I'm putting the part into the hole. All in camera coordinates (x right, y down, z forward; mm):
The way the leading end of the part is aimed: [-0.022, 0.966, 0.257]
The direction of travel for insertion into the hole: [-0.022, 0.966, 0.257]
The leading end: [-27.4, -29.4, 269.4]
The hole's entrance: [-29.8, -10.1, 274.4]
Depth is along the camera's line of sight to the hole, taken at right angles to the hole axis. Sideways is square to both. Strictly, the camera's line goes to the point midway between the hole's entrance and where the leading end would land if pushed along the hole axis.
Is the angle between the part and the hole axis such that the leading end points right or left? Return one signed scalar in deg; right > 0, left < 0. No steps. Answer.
0.0

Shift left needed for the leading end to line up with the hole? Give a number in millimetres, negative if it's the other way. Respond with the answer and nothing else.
2.0

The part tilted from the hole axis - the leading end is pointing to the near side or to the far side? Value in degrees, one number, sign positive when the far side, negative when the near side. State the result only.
0.0
